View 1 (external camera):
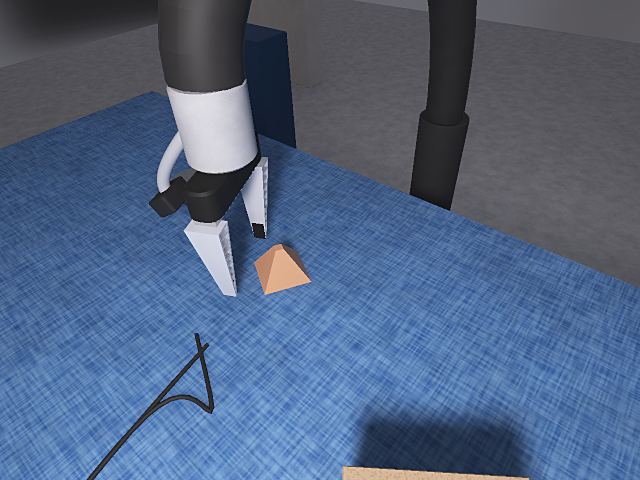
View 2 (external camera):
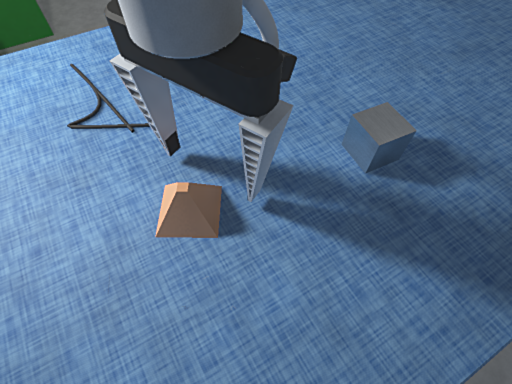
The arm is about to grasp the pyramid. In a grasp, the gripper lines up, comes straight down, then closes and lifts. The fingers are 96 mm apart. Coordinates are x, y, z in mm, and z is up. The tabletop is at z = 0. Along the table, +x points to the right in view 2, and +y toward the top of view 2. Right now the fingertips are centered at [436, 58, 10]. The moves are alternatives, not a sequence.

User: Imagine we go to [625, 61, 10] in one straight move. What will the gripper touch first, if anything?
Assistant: The steel cube

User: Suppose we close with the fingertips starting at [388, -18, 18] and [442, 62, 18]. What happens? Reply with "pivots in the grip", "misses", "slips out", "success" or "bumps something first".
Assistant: slips out

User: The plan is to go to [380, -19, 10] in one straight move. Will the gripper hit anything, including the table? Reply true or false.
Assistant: false

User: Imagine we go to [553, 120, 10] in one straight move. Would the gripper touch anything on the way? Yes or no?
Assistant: Yes
